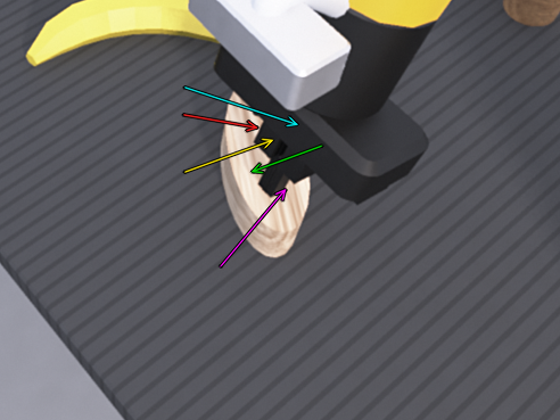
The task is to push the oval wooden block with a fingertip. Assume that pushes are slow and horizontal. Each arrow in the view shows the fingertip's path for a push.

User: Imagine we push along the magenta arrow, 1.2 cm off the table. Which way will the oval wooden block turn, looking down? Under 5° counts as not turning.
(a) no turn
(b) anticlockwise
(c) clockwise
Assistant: b
